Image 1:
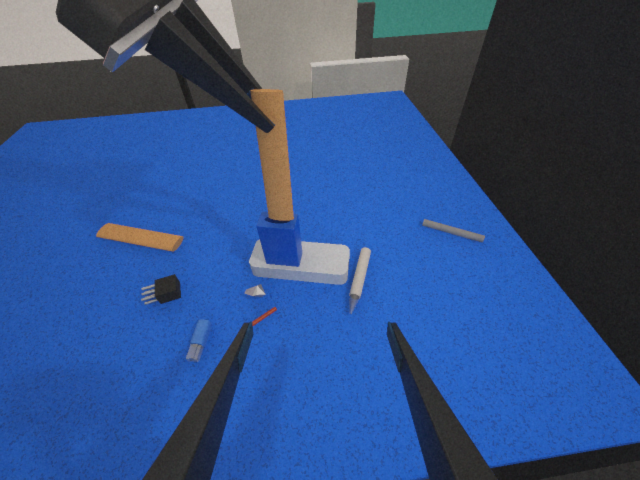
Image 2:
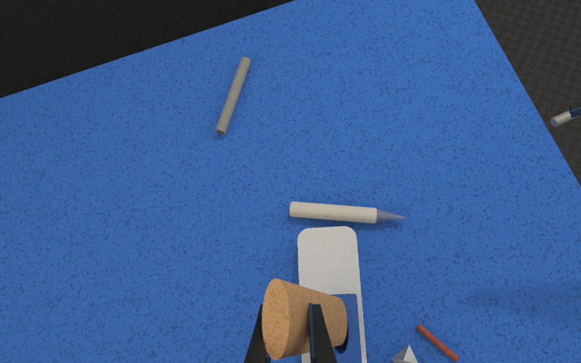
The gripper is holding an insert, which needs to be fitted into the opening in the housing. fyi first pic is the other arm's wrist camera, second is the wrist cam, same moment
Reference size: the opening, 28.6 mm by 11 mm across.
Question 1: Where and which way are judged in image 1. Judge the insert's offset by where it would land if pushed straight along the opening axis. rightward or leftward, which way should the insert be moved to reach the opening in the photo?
leftward

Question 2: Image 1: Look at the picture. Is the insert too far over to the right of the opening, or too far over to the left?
right

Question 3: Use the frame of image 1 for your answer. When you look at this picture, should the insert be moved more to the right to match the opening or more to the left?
left

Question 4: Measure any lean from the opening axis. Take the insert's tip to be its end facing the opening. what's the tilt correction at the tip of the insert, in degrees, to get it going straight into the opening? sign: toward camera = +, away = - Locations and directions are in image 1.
-9°

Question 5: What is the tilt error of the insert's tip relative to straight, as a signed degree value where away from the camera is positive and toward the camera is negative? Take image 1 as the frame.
-9°

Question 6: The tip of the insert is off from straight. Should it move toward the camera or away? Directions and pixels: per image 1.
away

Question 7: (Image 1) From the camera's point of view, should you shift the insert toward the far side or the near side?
The far side

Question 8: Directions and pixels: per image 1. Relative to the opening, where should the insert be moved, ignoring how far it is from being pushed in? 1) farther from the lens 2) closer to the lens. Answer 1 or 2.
1

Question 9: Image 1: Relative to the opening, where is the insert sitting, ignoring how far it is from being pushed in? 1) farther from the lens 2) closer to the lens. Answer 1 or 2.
2

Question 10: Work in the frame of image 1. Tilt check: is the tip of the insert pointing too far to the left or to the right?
left

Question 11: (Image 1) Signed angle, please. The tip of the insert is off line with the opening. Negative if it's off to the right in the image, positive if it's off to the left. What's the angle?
3°

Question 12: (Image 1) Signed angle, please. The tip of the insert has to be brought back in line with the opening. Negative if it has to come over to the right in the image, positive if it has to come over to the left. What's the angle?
-3°
